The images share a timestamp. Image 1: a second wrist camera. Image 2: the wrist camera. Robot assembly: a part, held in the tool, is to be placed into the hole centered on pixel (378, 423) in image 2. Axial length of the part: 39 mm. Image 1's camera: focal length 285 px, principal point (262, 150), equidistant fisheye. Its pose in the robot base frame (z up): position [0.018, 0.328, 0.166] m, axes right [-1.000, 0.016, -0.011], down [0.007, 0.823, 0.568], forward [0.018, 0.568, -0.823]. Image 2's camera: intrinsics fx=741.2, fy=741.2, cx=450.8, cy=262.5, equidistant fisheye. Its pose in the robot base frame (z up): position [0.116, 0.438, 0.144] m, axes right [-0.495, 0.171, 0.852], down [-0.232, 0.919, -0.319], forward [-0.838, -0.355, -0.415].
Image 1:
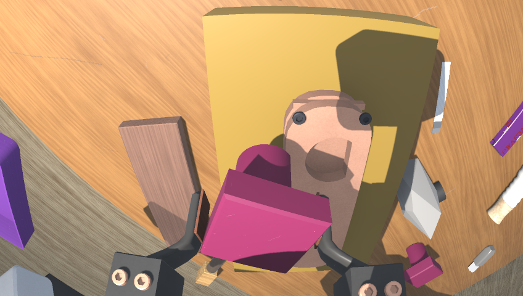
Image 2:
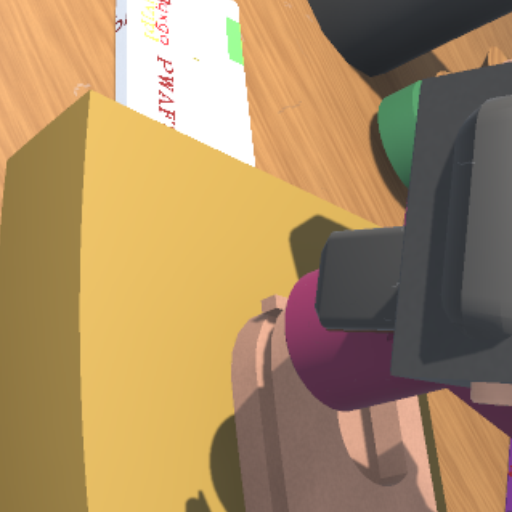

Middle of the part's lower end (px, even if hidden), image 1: (265, 165)
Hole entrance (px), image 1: (332, 160)
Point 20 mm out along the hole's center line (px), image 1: (340, 187)
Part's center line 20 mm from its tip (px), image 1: (263, 200)
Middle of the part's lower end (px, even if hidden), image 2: (330, 341)
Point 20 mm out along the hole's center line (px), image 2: (458, 402)
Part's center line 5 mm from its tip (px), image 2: (352, 335)
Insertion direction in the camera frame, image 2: [-0.85, 0.32, 0.41]
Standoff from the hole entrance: 15.2 mm
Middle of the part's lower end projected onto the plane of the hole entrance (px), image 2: (266, 363)
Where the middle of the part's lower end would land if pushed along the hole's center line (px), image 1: (265, 146)

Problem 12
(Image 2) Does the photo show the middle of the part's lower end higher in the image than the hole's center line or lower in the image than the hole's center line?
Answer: Higher

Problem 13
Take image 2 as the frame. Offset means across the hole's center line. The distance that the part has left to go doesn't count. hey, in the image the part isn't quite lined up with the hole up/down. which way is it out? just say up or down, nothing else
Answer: up

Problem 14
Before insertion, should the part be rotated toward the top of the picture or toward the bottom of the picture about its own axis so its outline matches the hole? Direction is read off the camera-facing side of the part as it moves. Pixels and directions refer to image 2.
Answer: Down

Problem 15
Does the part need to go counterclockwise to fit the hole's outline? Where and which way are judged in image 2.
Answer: Yes

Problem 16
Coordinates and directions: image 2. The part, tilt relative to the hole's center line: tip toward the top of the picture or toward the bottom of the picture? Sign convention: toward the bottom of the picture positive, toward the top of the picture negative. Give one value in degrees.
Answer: -2

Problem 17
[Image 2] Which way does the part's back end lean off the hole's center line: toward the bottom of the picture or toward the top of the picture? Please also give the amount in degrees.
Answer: Down, 2°

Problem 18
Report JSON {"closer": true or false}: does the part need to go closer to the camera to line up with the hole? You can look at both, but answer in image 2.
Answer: {"closer": false}

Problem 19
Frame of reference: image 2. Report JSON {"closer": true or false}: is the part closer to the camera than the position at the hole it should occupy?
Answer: {"closer": true}

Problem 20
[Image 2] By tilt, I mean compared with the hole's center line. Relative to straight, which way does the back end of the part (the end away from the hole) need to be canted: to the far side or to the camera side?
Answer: Far side

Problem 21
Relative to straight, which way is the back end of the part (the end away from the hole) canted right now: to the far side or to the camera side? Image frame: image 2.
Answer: Camera side
